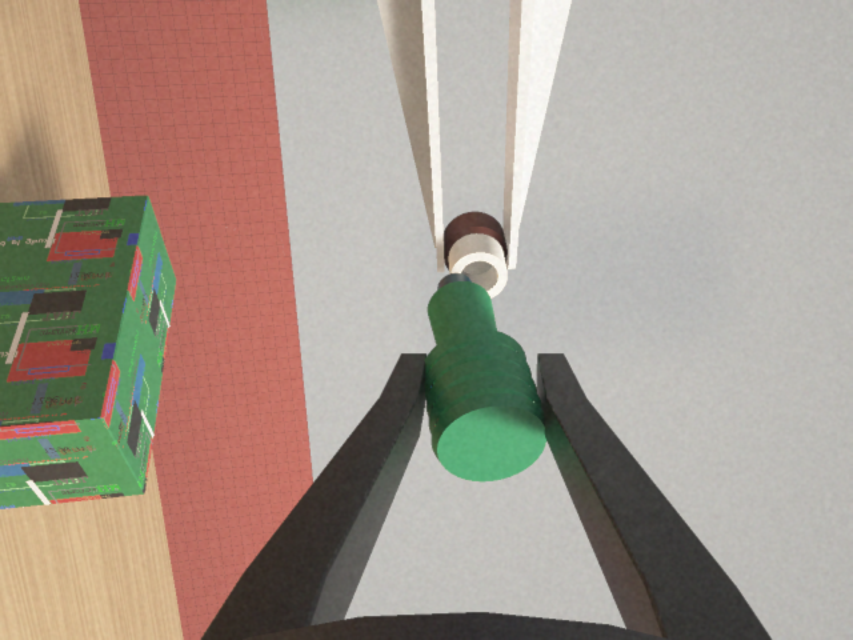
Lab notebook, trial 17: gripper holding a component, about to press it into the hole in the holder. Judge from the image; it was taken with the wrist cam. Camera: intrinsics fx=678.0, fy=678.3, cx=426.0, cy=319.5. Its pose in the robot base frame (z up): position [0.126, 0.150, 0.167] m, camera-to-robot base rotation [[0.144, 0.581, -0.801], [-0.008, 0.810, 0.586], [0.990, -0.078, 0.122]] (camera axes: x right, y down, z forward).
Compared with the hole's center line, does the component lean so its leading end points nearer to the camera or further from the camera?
nearer
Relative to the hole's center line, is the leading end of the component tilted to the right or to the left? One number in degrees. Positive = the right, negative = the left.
-5
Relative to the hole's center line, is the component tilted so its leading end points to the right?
no
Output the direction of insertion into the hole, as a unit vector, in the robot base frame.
[-0.99, 0.00, 0.13]
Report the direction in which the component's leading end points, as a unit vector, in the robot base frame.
[-1.00, -0.03, 0.04]
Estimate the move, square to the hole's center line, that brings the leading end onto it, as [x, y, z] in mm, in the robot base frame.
[0.9, -0.4, 7.1]
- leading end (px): [454, 287]
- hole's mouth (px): [478, 277]
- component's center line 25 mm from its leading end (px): [467, 343]
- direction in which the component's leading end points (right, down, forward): [-0.10, -0.61, 0.79]
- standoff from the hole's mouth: 4.4 mm
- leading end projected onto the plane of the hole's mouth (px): [453, 278]
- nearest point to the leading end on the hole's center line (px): [479, 285]
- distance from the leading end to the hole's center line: 7.2 mm
